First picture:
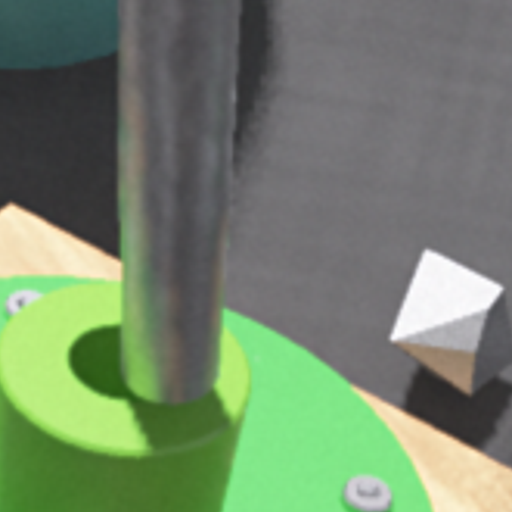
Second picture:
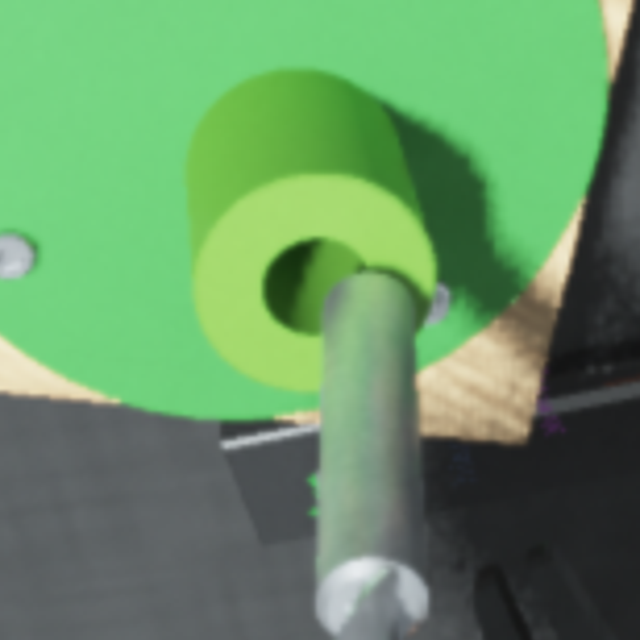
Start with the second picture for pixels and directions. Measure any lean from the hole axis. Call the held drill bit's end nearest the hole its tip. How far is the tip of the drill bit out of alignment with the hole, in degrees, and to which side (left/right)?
7 degrees, right
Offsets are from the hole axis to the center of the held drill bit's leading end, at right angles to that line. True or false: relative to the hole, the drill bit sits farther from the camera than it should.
True
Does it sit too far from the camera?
Yes.
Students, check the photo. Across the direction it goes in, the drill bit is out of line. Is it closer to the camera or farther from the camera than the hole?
Farther
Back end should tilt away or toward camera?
toward
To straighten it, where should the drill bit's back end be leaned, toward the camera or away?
It should be leaned toward the camera.
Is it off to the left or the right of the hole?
right
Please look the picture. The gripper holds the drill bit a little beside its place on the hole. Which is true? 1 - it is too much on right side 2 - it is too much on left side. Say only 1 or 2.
1
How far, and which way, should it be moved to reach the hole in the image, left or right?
4 mm left
